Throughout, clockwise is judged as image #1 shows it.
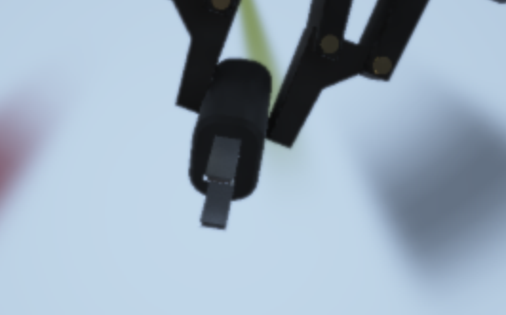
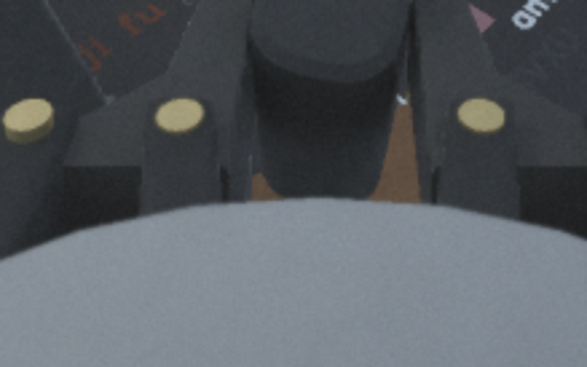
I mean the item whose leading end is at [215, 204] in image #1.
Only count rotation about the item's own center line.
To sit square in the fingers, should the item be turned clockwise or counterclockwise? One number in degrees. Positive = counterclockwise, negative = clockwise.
-14

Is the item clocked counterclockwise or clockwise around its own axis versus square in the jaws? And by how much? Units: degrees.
14 degrees counterclockwise
